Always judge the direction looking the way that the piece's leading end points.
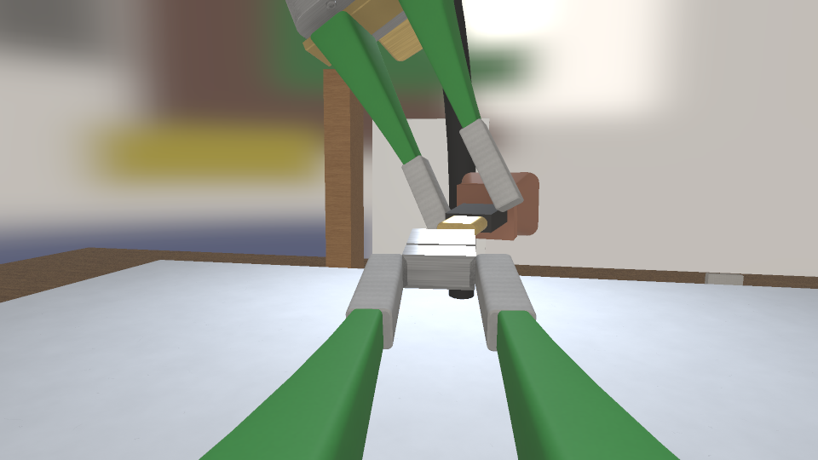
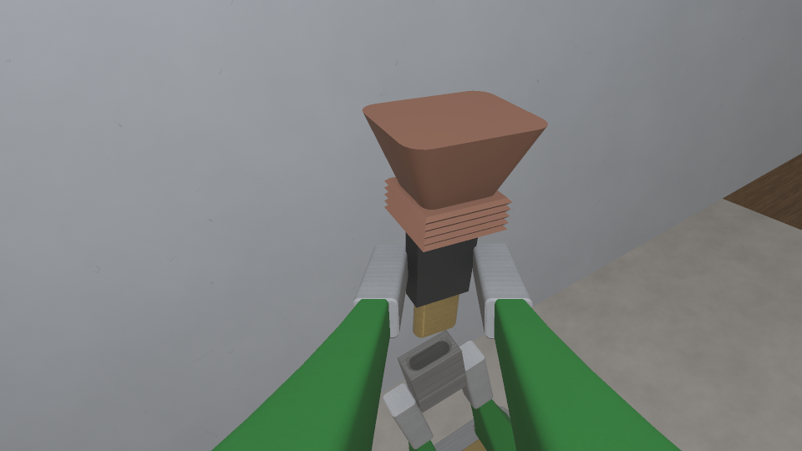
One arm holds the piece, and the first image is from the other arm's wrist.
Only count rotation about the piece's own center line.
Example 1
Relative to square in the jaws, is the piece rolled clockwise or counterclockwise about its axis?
Counterclockwise
